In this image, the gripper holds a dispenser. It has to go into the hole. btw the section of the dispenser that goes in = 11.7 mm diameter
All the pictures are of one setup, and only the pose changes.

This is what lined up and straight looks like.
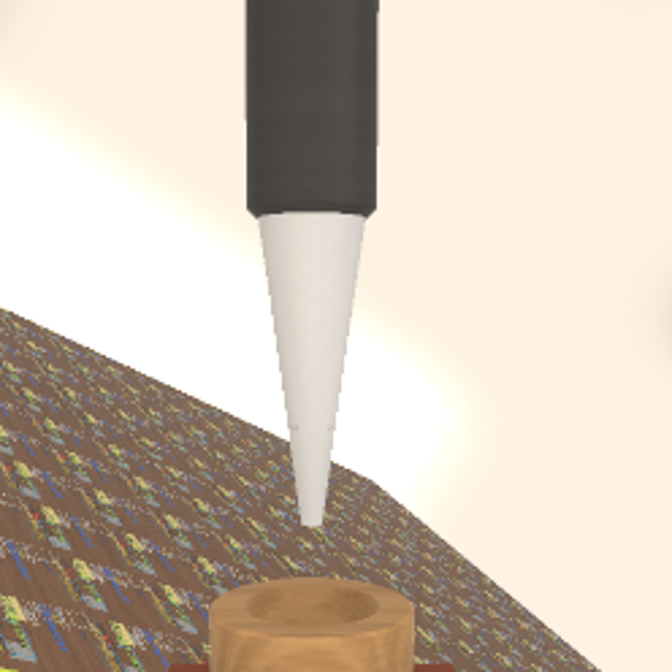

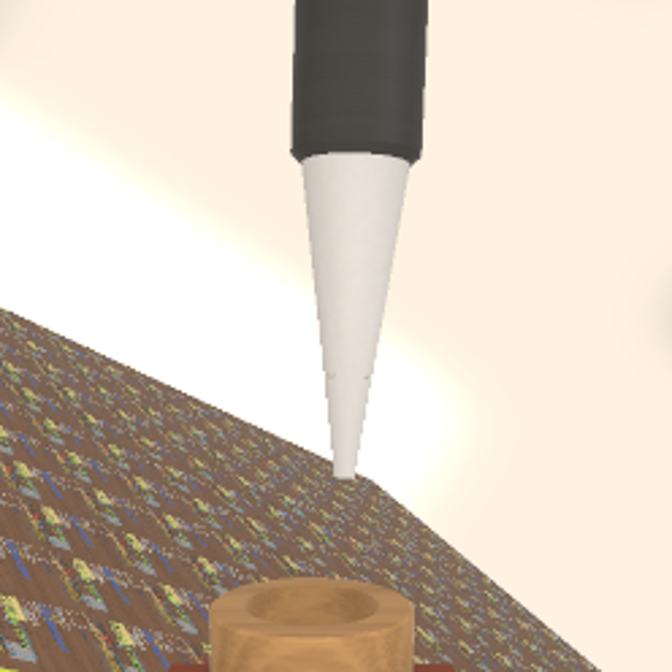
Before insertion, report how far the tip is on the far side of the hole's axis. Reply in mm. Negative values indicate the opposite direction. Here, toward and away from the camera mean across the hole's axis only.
-1.2
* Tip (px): x=344, y=476
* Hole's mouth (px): x=311, y=604
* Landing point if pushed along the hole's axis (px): x=343, y=607
